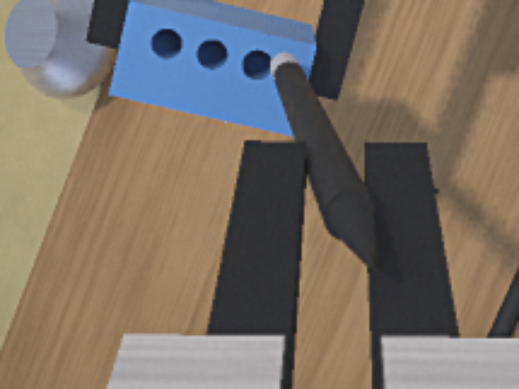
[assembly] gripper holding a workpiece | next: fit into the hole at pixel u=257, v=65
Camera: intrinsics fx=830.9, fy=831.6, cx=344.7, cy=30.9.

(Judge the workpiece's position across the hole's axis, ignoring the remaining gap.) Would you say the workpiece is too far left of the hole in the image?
No

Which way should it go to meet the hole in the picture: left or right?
Left

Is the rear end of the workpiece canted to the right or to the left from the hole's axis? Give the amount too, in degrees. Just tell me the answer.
right, 5°

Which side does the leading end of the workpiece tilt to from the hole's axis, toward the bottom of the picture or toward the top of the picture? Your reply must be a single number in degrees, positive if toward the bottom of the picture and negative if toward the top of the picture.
-1

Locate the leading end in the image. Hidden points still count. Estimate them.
(284, 66)

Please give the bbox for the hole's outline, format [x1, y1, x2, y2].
[242, 50, 272, 80]

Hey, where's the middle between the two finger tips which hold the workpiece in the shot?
(335, 160)

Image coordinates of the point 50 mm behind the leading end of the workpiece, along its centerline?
(303, 109)

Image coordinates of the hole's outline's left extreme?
(241, 65)

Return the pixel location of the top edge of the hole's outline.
(257, 50)

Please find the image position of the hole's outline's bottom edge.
(257, 80)

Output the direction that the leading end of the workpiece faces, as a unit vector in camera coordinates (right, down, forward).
[-0.16, -0.17, 0.97]

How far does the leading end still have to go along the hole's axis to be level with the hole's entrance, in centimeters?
Unclear from nearly end-on: roughly 0.30 to 3.00 cm. A look from the side would settle it.

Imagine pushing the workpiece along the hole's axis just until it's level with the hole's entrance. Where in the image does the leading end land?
(284, 61)
